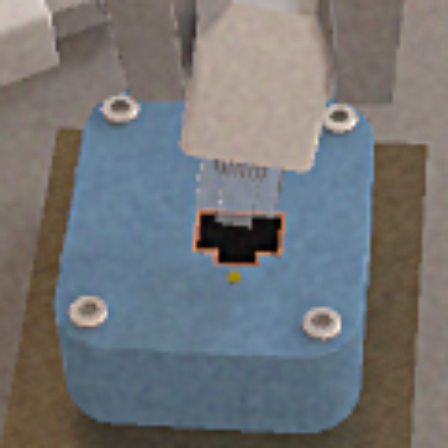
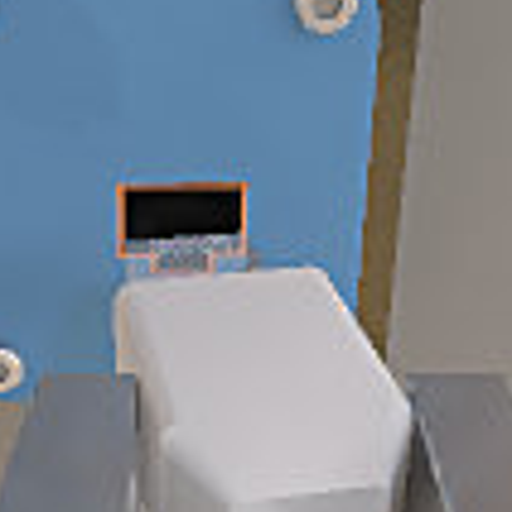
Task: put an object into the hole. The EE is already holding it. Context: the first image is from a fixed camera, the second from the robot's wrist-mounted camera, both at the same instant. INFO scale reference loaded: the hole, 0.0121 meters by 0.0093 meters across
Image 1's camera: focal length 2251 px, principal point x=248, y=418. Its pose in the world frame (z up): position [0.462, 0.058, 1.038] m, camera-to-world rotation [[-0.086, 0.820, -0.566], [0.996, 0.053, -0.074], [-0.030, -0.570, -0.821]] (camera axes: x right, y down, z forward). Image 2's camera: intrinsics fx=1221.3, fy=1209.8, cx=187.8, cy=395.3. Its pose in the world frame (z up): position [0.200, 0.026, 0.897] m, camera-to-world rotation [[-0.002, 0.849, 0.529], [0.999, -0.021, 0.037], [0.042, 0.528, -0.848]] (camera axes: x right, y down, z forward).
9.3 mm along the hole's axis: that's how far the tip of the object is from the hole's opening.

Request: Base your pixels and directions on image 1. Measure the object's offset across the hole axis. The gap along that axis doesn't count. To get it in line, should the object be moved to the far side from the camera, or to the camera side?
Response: To the far side from the camera, 1 mm.
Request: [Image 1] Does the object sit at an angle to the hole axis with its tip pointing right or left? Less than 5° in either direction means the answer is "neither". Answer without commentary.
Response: left
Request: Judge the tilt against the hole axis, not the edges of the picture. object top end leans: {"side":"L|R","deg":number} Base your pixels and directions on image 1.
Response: {"side":"R","deg":9}
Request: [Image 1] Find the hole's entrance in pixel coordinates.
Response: x=239, y=232
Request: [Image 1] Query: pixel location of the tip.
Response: x=236, y=195
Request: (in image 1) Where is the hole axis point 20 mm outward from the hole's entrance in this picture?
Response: x=234, y=141
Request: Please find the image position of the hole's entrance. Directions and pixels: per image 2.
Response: x=182, y=220
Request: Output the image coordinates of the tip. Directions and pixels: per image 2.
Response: x=186, y=266
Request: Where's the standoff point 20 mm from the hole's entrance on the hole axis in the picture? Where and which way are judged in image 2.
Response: x=190, y=310
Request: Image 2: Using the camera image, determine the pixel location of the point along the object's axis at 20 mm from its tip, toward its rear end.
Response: x=232, y=371
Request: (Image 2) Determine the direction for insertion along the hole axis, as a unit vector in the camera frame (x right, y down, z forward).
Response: [-0.04, -0.53, 0.85]
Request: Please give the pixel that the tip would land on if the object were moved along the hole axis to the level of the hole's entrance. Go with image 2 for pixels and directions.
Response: x=182, y=227
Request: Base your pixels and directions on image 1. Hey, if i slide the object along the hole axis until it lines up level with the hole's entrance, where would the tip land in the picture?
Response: x=238, y=237
